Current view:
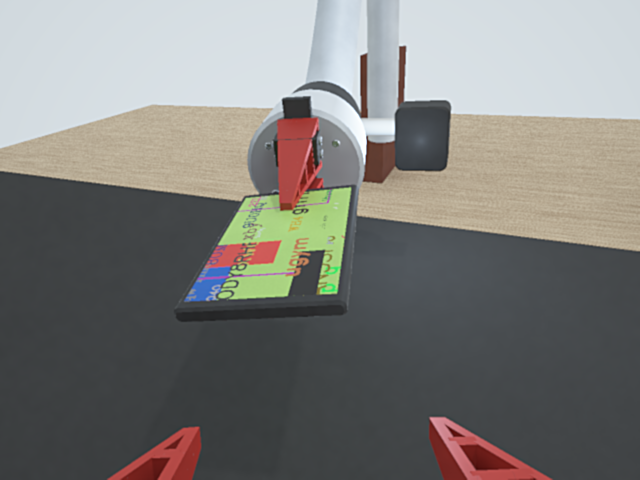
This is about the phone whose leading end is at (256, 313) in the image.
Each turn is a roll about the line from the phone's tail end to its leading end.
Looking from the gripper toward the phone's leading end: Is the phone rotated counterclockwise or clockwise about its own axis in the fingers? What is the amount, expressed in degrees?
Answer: Clockwise, 5 deg
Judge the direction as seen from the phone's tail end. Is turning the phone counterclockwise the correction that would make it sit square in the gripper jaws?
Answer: Yes
